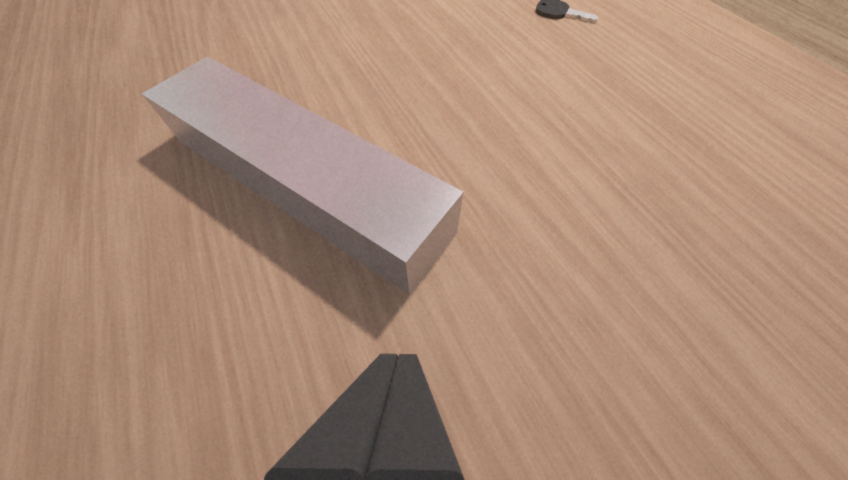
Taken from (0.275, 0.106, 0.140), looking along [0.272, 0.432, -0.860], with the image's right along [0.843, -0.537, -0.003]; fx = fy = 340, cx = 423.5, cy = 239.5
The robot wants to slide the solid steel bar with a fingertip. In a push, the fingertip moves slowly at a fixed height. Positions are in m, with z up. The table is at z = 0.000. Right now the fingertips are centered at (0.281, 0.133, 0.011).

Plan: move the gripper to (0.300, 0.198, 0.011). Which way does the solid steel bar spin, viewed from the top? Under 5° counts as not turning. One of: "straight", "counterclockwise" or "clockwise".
counterclockwise
